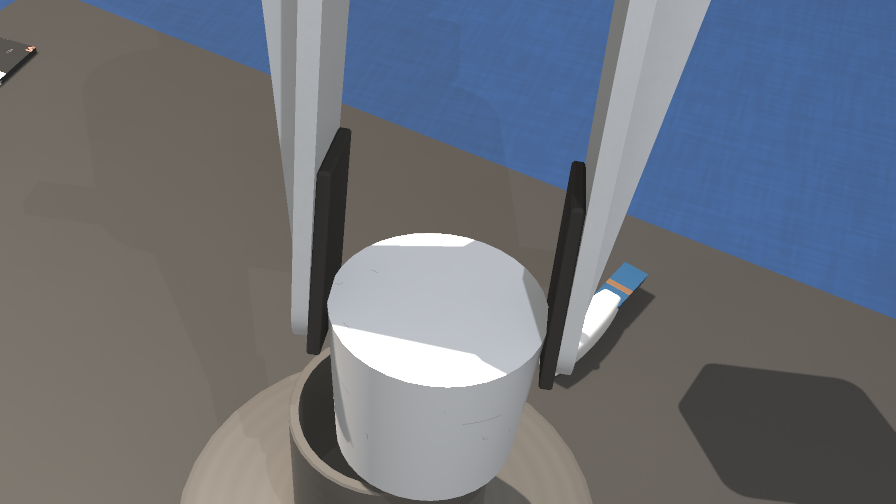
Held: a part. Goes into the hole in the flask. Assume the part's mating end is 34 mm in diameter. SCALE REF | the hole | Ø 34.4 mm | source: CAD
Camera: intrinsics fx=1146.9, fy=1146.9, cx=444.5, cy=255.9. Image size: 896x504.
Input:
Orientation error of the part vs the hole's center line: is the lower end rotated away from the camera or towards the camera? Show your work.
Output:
If it were straight, the part would be seen about 36° from end-on
It's seen about 41° from end-on
Its upper end leans 41 - 36 = 5° away from the camera, so its lower end points towards the camera
Final answer: Towards
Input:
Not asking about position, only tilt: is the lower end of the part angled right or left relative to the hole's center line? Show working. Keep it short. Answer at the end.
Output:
Lower end at [424, 428]
30 mm back along its center line: [438, 307]
If it were straight, that would be at [432, 316]
The difference has a component of 5.7 px right
At about 6.19 px/mm, that's 5.7 / 6.19 = 0.9 mm
Its upper end leans asin(0.9 / 30) = 2° that way, so its lower end points left
Final answer: Left
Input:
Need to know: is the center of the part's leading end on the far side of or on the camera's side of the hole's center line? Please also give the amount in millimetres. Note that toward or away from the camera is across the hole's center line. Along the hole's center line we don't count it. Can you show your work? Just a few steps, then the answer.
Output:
Lower end at [424, 428], hole at [392, 406]
Gap along the axis ≈ 1.4 mm
Pushed straight in, it lands at [424, 433]
Its miss has a component of 24.8 px towards the camera
Scale that way ≈ 4.45 px/mm
Offset = 24.8 / 4.45 = 5.6 mm
Final answer: 5.6 mm to the camera's side
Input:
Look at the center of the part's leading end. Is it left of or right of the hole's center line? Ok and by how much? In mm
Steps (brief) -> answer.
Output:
Lower end at [424, 428], hole at [392, 406]
Gap along the axis ≈ 1.4 mm
Pushed straight in, it lands at [424, 433]
Its miss has a component of 33.2 px right
Scale that way ≈ 5.5 px/mm
Offset = 33.2 / 5.5 = 6.0 mm
Final answer: 6.0 mm right
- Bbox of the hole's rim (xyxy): [298, 336, 485, 486]
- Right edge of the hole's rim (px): [485, 411]
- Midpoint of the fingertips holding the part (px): [434, 343]
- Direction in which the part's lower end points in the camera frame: [-0.09, 0.75, 0.65]
